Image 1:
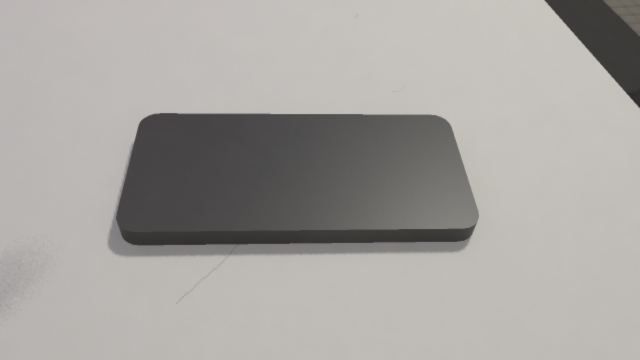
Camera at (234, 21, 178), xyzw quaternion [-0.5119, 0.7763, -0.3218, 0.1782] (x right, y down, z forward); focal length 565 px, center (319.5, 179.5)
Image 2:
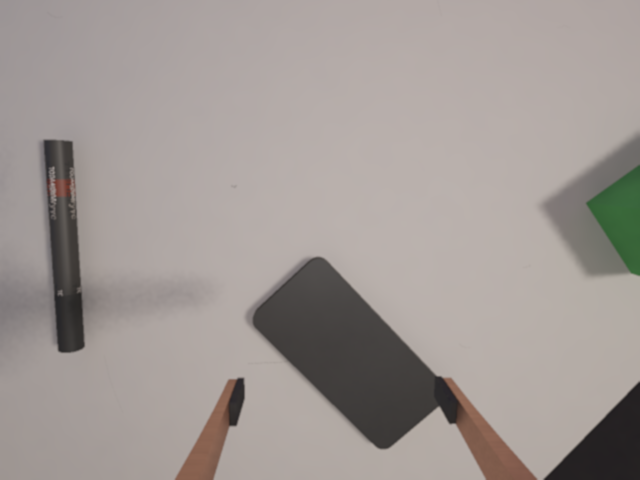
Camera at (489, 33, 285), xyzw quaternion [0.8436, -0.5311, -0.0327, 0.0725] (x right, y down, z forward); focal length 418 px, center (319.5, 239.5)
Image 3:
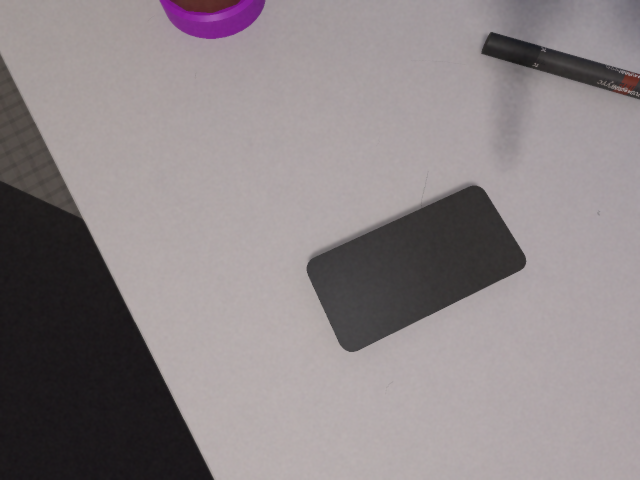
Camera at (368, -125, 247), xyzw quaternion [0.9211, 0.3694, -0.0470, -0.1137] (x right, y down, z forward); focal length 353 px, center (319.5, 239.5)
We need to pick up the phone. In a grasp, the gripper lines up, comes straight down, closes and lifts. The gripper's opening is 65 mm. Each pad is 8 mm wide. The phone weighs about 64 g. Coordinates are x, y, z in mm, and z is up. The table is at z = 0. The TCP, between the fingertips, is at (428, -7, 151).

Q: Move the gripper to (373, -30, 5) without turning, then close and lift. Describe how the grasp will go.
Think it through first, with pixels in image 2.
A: Open fingertips: (274, 361) and (365, 360)
Their height above the table: 5 mm
Way in: a finger hits the phone at (366, 367).
Answer: A finger hits the phone on the way in.
